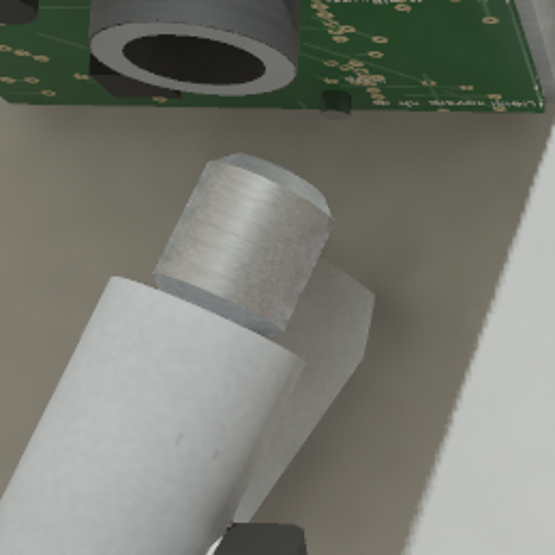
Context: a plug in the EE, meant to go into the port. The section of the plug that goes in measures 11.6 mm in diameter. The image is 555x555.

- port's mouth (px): (195, 60)
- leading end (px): (279, 176)
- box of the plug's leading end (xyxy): [235, 153, 323, 199]
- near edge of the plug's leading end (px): (280, 167)
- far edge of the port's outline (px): (195, 83)
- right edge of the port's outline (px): (265, 69)
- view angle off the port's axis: 70°
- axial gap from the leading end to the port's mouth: 10.5 mm
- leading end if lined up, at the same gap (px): (188, 176)
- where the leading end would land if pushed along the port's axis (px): (285, 61)

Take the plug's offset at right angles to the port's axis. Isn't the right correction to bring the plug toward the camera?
No

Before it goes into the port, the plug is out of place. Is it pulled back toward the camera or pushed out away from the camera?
Pulled back

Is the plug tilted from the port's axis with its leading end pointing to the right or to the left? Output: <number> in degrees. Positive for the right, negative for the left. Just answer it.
21
